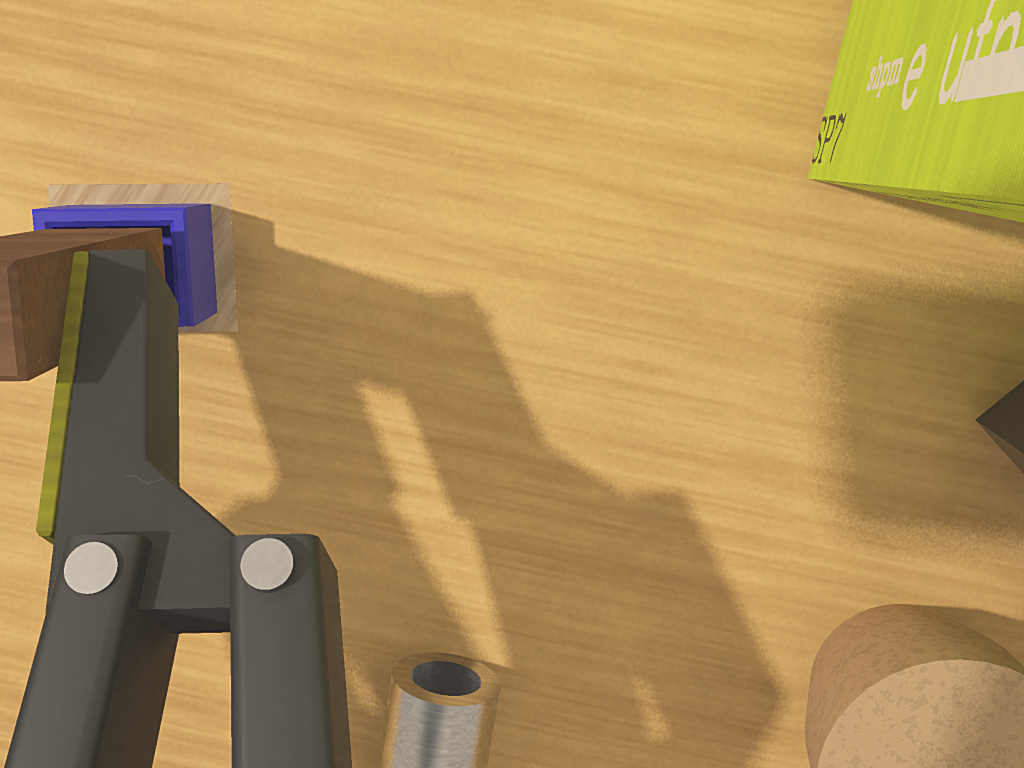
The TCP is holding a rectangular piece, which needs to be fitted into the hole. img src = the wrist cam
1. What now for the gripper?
It's lined up and straight, so push it straight in.
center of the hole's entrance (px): (113, 268)
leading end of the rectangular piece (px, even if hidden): (107, 270)
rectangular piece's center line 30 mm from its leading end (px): (13, 298)
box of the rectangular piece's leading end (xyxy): [50, 232, 163, 307]
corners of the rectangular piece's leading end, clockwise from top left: (50, 233), (158, 232), (163, 306), (56, 307)
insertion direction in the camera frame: [-0.04, -0.20, 0.98]
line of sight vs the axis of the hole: 18°
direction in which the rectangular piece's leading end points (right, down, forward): [-0.03, -0.20, 0.98]
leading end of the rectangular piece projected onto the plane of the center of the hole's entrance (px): (113, 268)
